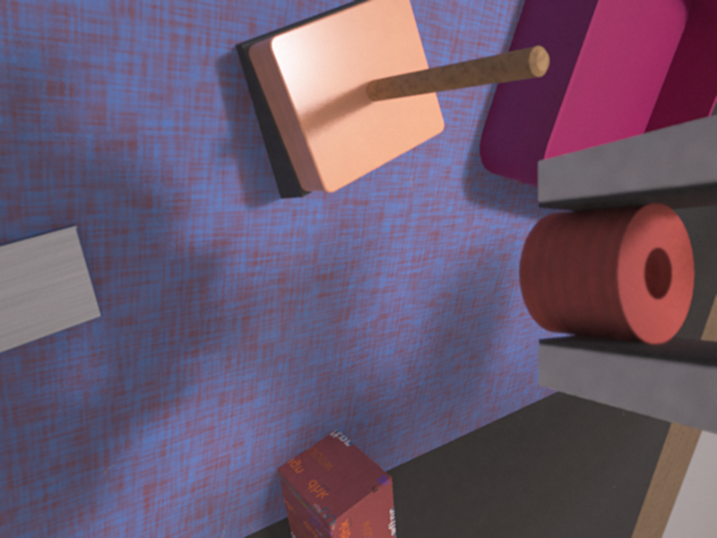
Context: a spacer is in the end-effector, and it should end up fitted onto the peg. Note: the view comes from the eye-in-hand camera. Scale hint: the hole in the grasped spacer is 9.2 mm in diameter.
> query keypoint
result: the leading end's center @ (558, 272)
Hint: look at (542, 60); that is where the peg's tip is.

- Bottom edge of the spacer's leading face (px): (562, 332)
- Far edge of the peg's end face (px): (549, 61)
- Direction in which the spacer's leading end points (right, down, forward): [-0.56, 0.00, 0.83]
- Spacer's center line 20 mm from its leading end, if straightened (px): (654, 289)
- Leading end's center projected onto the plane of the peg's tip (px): (522, 266)
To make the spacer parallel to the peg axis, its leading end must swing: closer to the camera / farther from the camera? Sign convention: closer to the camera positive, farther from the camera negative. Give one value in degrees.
0.8
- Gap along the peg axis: 9 mm
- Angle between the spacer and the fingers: 0.0 degrees
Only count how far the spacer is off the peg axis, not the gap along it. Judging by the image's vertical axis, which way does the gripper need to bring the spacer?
Up
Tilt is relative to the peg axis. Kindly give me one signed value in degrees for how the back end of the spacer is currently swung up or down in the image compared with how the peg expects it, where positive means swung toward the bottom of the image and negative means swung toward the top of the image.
-8.2°
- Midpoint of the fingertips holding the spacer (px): (577, 273)
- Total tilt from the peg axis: 8.3 degrees
